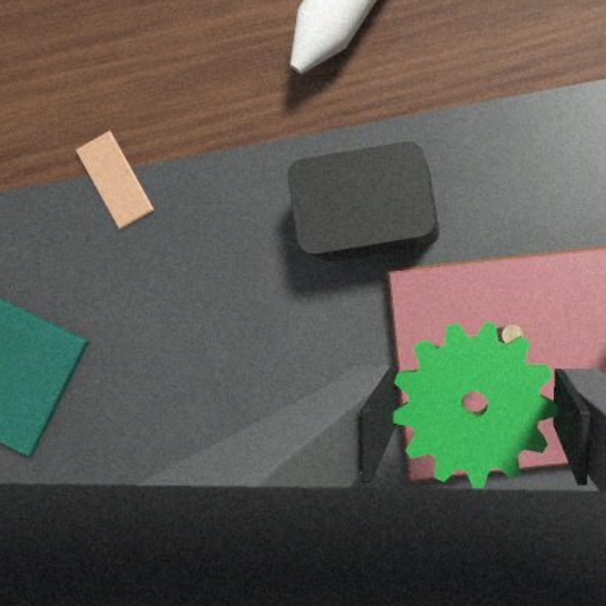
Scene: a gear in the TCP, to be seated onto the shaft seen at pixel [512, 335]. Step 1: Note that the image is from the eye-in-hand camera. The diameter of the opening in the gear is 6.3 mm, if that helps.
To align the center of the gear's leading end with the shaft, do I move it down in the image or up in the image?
Up
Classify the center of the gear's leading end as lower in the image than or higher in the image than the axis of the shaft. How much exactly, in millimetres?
16.1 mm lower
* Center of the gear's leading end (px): [475, 399]
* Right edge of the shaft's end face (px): [522, 335]
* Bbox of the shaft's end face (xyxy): [502, 324, 522, 345]
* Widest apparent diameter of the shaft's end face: 21 px
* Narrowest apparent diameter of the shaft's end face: 20 px
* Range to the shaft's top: 13.6 cm
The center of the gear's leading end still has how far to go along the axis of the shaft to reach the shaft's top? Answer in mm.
Can't tell exactly from nearly end-on: about 0 to 10 mm. A side view would settle it.
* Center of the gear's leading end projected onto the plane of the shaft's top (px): [475, 398]
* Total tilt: 1.6°
